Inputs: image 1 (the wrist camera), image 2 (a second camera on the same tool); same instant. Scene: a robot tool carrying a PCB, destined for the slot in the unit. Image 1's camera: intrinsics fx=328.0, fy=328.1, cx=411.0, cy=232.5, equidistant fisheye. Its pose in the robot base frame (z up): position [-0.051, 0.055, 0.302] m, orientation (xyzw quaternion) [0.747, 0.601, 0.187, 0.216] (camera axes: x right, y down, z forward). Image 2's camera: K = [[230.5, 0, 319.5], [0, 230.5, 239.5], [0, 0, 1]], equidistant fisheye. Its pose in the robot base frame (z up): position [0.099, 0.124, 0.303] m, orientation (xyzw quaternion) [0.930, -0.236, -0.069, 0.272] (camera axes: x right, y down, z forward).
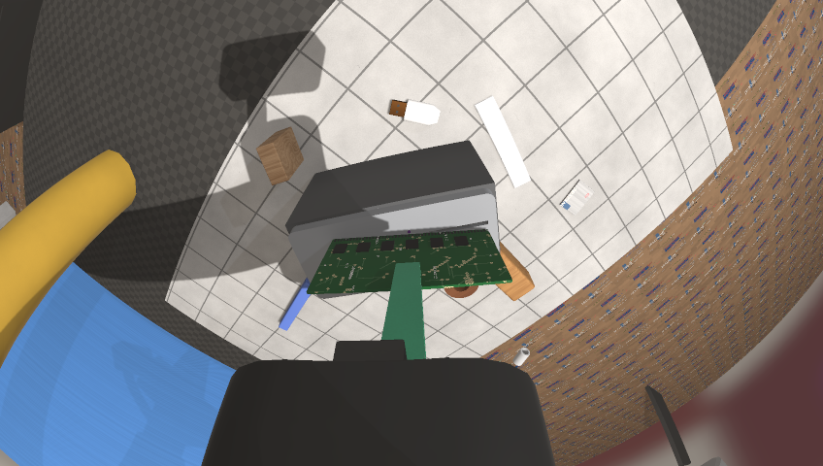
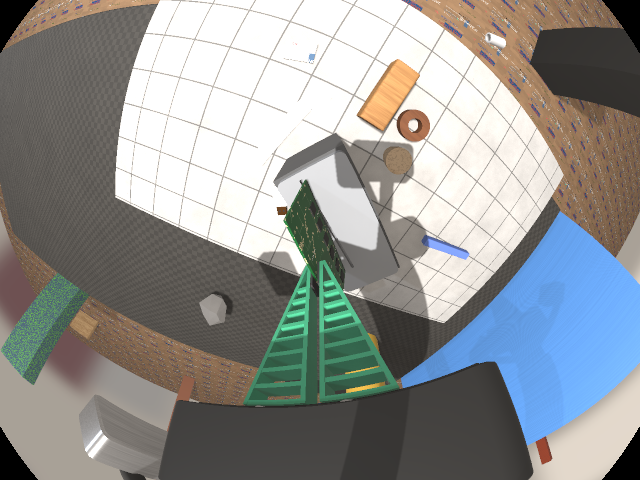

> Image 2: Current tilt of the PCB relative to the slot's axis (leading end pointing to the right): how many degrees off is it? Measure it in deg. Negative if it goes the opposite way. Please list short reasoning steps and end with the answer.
Leading end at [327, 230]
50 mm back along its center line: [318, 271]
If it were straight, that would be at [329, 268]
The difference has a component of 11.1 px to the left
At about 1.49 px/mm, that's 11.1 / 1.49 = 7.4 mm
Its rear end leans asin(7.4 / 50) = 9° that way, so its leading end points to the right
Answer: +9

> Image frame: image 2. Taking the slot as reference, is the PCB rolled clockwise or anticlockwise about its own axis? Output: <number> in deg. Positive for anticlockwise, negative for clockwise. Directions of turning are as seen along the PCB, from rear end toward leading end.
-8

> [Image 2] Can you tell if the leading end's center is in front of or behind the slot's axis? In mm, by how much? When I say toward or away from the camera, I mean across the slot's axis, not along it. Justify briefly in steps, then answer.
Image 2: leading end at [327, 230], slot at [329, 228]
Image 1: leading end at [409, 235], slot at [410, 237]
Let g be the gap along the axis, d the offset away from image 2's camera, and s the offset to the right in image 2
s ≈ -2.0 mm
In image 2 it looks 1.4 mm out along the axis: 0.5 g + 0.87 d + 0.01 s = 1.4
In image 1 it looks -1.2 mm out along the axis: 0.56 g - 0.19 d + 0.81 s = -1.2
Solving: g = 1.1 mm, d = 1.0 mm
Answer: 1.0 mm behind

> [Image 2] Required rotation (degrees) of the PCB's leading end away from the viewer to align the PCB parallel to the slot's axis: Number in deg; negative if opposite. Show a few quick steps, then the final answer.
Leading end at [327, 230]
50 mm back along its center line: [318, 271]
If it were straight, that would be at [329, 268]
The difference has a component of 3.6 px away from the viewer
At about 1.14 px/mm, that's 3.6 / 1.14 = 3.2 mm
Its rear end leans asin(3.2 / 50) = 4° that way, so its leading end points toward the viewer
Answer: +4

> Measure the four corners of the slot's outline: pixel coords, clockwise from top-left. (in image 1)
[337, 248], [485, 221], [485, 224], [339, 252]

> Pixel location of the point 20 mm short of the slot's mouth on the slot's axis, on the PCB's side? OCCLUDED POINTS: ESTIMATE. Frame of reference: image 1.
[411, 256]

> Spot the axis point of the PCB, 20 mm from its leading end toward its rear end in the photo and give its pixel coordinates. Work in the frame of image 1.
[409, 250]

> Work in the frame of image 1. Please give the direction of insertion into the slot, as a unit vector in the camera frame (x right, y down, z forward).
[-0.02, -0.55, 0.84]

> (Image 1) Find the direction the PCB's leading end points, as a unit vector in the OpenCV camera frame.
[0.01, -0.41, 0.91]

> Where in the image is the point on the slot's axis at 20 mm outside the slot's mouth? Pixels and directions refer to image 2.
[330, 241]

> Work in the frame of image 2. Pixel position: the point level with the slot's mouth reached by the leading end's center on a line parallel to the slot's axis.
[327, 229]

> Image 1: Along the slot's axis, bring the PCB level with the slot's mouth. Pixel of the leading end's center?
[409, 234]
